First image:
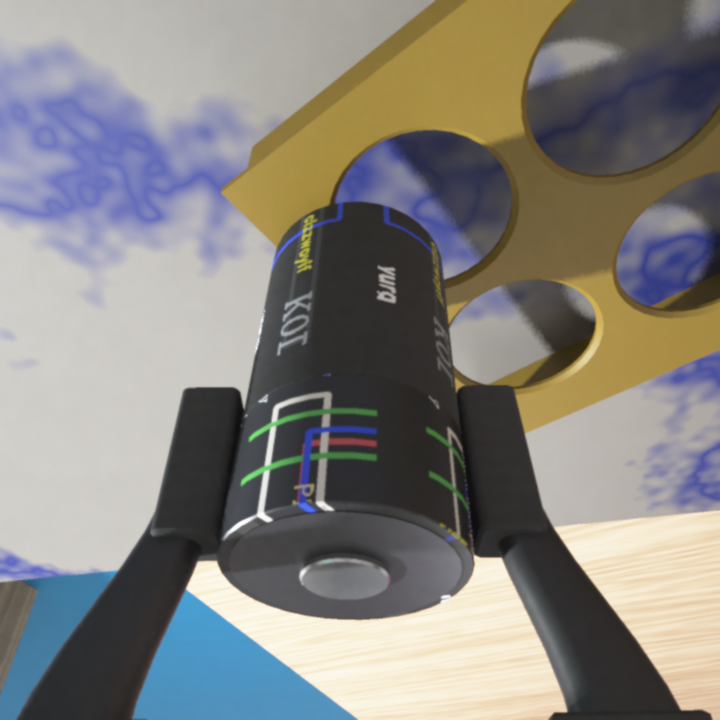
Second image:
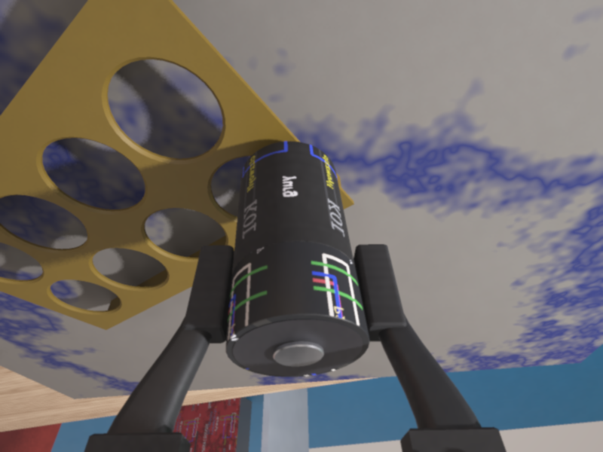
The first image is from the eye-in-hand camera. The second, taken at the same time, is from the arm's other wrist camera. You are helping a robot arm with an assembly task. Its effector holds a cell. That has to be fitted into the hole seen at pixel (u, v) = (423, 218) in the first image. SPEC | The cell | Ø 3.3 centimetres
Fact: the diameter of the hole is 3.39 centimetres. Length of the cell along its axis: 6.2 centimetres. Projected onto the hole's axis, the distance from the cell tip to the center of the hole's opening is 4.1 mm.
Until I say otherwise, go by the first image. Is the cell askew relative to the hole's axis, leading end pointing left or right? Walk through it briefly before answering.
Leading end at [357, 274]
50 mm back along its center line: [348, 497]
If it were straight, that would be at [362, 491]
The difference has a component of 15.5 px left
At about 7.13 px/mm, that's 15.5 / 7.13 = 2.2 mm
Its tail end leans asin(2.2 / 50) = 3° that way, so its leading end points right
So: right
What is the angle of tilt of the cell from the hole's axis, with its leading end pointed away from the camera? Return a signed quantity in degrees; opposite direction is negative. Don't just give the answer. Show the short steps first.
If it were straight, the cell would be seen about 37° from end-on
It's seen about 38° from end-on
Its tail end leans 38 - 37 = 1° away from the camera, so its leading end points towards the camera
So: -1
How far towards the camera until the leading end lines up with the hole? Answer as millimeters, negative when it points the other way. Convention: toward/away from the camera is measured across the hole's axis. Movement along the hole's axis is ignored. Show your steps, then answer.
The first image: leading end at [357, 274], hole at [423, 218]
The second image: leading end at [289, 181], hole at [256, 194]
Let g be the gap along the axis, d the offset away from the first image's camera, and s the offset to the right in the first image
s ≈ -13.5 mm
In the first image it looks 8.1 mm out along the axis: 0.54 g + 0.84 d + 0.09 s = 8.1
In the second image it looks -5.7 mm out along the axis: 0.69 g - 0.7 d + 0.19 s = -5.7
Solving: g = 4.1 mm, d = 8.5 mm
So: +8.5
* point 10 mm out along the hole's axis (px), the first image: [428, 248]
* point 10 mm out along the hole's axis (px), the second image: [254, 213]
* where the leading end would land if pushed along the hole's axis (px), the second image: [289, 173]
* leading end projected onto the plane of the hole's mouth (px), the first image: [357, 261]
